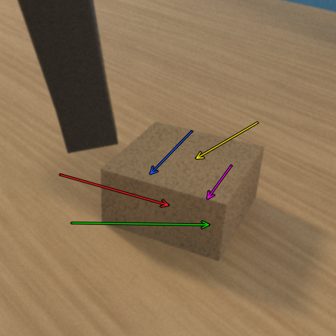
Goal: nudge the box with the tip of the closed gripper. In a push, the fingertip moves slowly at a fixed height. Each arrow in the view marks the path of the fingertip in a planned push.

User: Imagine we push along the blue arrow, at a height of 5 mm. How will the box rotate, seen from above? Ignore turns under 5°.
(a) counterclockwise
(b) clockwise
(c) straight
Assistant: a
